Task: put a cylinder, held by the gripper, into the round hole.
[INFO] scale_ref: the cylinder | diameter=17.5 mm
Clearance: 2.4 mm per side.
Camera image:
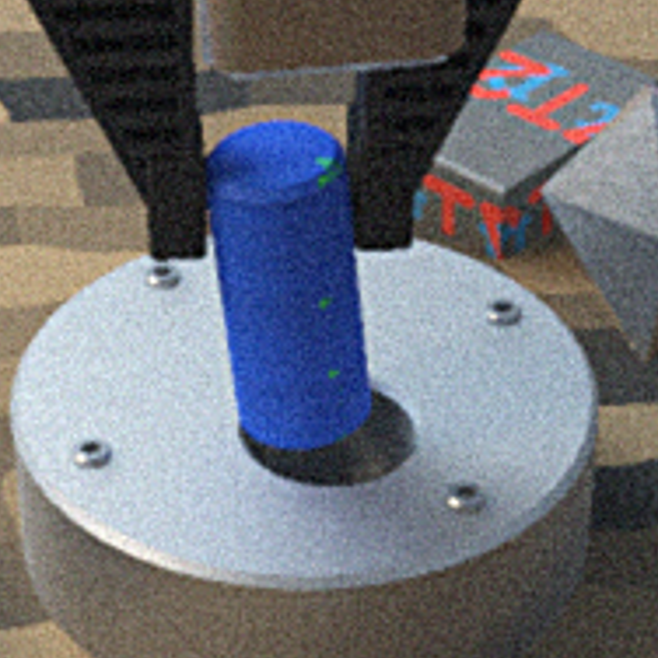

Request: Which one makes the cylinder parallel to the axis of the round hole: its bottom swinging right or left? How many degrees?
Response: left, 5.8°

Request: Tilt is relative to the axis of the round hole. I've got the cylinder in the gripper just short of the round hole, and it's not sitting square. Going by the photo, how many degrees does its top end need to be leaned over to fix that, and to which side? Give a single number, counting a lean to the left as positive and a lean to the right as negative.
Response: -5.8°

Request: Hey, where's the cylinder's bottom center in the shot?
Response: (305, 412)

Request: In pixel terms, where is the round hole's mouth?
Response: (330, 427)

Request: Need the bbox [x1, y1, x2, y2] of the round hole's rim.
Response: [245, 375, 416, 482]

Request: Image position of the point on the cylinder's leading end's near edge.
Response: (305, 449)

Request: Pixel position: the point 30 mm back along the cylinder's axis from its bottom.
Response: (281, 222)

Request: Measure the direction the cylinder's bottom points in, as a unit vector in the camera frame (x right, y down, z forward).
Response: [0.10, 0.80, 0.59]

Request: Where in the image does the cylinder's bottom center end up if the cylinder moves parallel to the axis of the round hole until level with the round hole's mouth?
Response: (305, 424)

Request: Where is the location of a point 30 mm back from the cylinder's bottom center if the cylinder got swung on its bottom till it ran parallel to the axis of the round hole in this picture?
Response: (306, 220)
